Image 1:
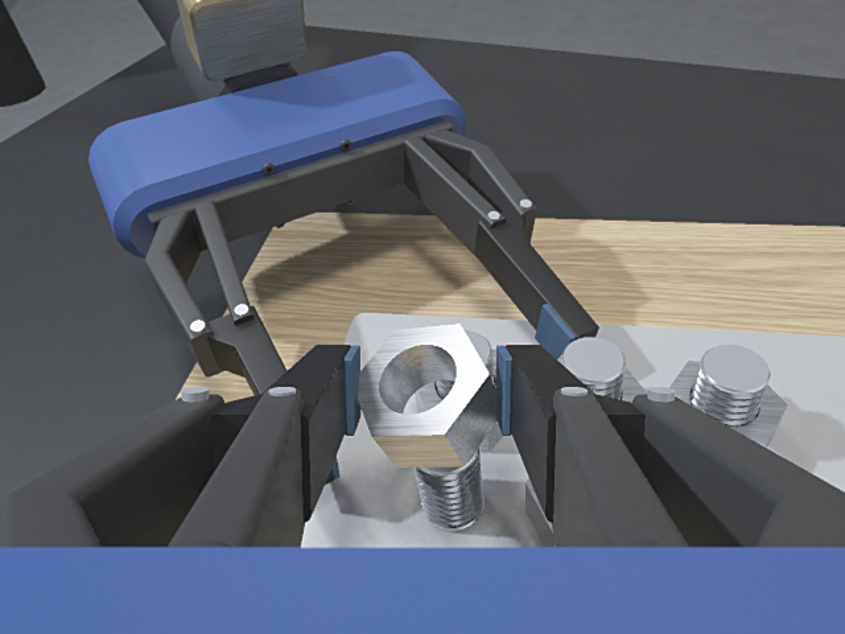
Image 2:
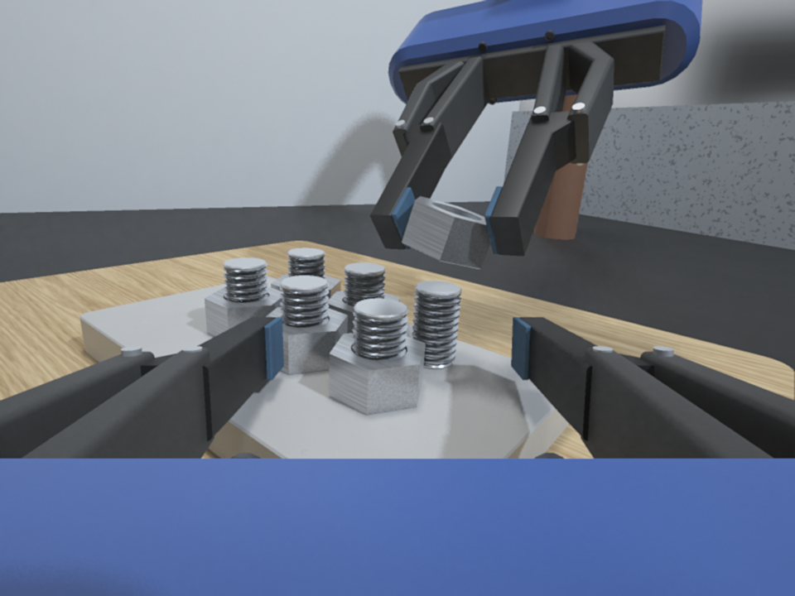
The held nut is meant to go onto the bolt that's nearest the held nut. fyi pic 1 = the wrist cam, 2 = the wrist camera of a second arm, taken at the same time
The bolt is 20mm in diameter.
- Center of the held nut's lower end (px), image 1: [438, 412]
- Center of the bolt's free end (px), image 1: [444, 444]
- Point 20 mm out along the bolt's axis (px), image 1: [438, 400]
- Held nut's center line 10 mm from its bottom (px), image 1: [426, 392]
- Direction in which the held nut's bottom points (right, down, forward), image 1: [0.32, 0.61, 0.73]
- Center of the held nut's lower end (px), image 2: [442, 251]
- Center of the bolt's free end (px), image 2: [438, 287]
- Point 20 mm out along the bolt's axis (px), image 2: [442, 239]
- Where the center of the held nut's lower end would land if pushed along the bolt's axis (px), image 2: [439, 287]
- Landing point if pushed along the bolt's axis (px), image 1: [443, 444]
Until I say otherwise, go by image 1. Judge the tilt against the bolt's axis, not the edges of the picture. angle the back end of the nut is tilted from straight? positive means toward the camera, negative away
+4°
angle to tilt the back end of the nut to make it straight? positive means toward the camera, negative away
-4°
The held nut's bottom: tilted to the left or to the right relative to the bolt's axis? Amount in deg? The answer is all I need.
14 degrees right
